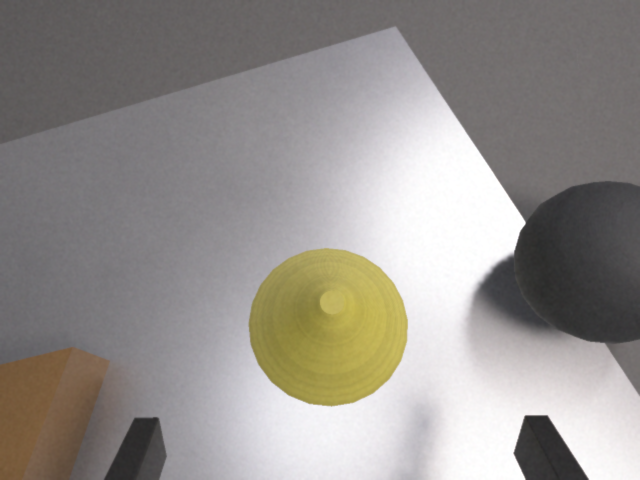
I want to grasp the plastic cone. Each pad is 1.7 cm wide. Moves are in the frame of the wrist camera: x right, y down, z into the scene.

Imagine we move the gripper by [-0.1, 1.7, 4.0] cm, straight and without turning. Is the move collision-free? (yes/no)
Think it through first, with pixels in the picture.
Path of the gripper's tip: [342, 436] to [334, 436]
Height above the table: 4.3 cm to 0.0 cm
After 3.7 cm, a finger hits the table at [473, 450].
Answer: no

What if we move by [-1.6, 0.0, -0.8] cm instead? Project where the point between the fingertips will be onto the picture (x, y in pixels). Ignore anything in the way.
[285, 449]
